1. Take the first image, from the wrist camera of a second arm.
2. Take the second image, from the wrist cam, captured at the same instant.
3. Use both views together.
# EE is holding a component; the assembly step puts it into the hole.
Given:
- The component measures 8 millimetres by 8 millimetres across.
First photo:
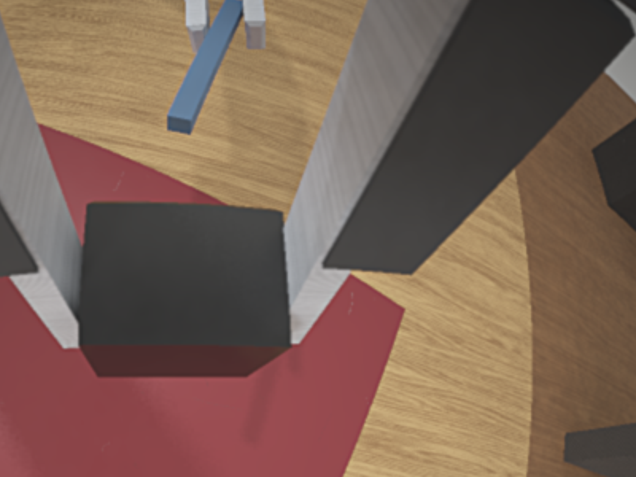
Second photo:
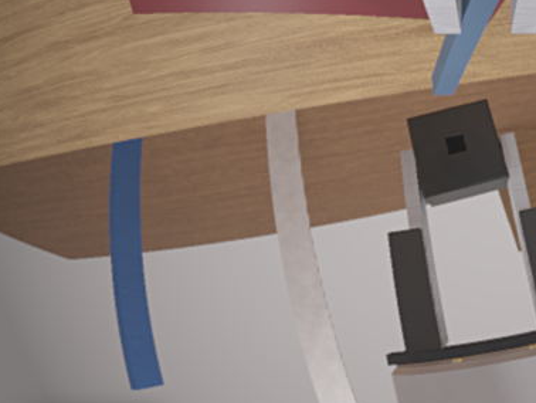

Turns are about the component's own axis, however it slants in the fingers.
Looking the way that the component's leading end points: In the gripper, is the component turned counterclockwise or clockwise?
counterclockwise

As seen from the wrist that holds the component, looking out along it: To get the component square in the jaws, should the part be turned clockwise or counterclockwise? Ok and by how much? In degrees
10° clockwise

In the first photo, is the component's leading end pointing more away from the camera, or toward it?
toward
